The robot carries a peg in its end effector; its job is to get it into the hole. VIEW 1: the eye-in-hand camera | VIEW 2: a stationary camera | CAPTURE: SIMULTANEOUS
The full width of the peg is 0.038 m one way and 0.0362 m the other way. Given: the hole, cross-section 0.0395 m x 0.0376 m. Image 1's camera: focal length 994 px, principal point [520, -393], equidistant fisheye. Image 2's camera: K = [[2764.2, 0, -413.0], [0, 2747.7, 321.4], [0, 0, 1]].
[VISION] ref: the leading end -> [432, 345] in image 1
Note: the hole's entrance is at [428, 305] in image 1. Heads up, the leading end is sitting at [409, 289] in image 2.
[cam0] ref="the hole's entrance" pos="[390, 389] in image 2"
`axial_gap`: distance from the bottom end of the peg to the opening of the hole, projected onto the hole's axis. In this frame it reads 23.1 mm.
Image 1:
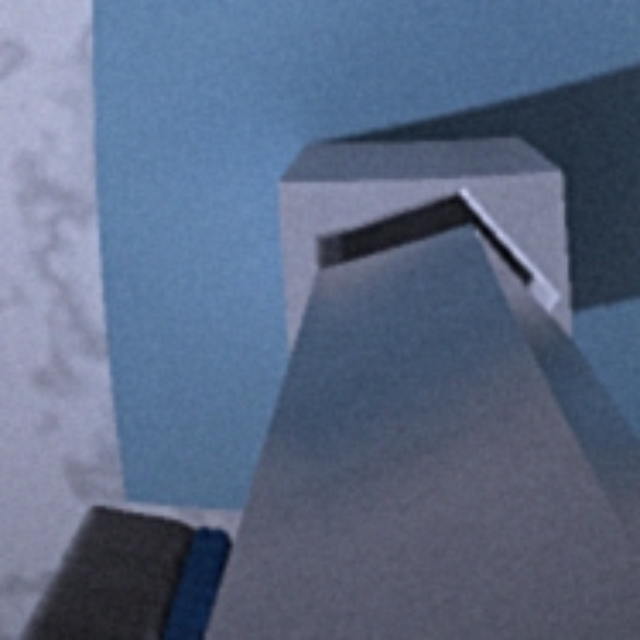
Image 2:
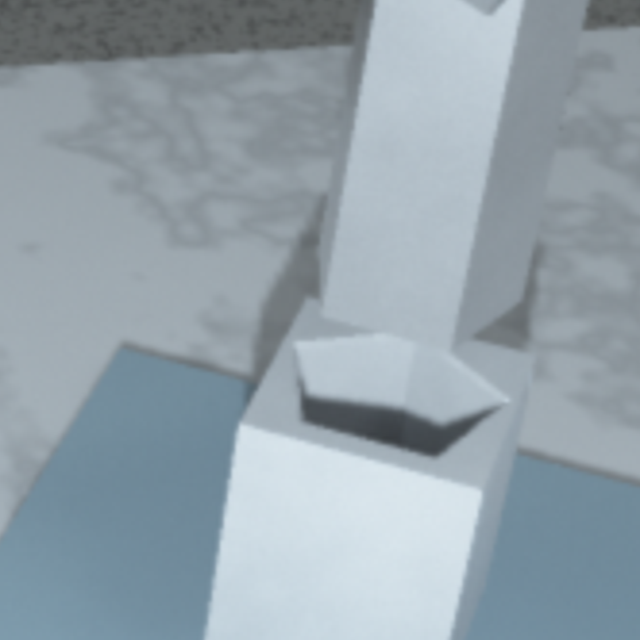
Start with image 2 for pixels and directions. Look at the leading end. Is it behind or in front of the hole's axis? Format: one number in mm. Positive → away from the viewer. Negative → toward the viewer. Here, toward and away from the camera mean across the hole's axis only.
-0.3
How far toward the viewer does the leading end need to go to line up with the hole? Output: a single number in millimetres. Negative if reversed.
-0.3
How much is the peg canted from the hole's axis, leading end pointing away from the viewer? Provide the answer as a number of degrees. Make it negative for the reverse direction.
0
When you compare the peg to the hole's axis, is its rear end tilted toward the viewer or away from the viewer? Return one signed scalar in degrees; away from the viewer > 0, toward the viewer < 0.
0
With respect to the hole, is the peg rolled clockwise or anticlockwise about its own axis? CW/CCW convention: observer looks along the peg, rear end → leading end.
Clockwise
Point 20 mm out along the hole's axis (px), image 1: [434, 339]
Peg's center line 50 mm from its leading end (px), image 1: [456, 486]
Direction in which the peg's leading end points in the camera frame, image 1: [-0.13, 0.41, 0.90]
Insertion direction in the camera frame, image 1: [-0.13, 0.41, 0.90]
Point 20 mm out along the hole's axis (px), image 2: [407, 302]
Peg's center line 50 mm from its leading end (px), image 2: [455, 54]
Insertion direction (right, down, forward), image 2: [0.01, 0.82, 0.57]
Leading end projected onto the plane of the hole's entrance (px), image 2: [390, 389]
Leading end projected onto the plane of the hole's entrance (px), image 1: [426, 305]
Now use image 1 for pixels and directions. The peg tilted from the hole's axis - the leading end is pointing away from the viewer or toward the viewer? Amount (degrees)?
0°
